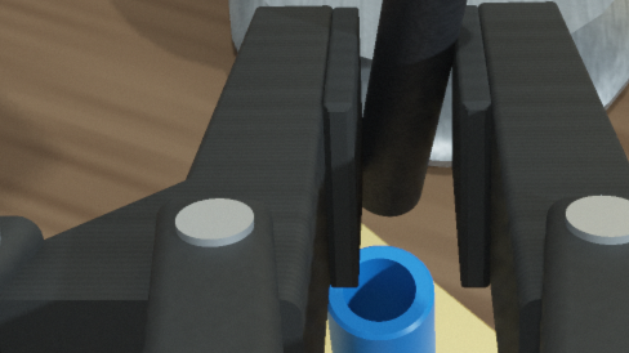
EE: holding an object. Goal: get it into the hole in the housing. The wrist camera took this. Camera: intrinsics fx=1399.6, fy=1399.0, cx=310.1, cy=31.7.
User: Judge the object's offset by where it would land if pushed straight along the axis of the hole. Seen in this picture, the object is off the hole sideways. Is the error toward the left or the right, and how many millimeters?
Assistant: Toward the right, 1.2 mm

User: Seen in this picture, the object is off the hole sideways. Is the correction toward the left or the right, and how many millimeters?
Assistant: Toward the left, 1.2 mm

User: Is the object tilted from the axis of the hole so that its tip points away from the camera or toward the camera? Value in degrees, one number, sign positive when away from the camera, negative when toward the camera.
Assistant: 0.8

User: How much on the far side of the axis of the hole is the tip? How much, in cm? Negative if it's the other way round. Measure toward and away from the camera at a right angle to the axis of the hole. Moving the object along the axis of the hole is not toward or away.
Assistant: -0.06

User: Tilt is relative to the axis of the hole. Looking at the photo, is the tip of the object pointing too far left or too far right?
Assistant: It's pointing too far left.

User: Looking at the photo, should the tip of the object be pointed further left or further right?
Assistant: It should be pointed further right.

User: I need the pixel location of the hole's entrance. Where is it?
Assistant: [379, 289]

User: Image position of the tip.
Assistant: [385, 190]

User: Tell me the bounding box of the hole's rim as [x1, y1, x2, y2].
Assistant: [343, 258, 416, 321]

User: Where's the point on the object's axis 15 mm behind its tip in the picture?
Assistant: [406, 87]

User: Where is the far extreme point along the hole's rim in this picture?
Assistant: [377, 258]

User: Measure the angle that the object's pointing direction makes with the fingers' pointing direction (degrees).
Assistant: 65.2°

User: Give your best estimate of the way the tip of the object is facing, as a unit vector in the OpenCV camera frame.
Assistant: [-0.08, 0.66, 0.75]

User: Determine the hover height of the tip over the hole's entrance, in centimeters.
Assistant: 1.81 cm

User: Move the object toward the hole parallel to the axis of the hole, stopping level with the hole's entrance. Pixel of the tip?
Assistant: [391, 294]
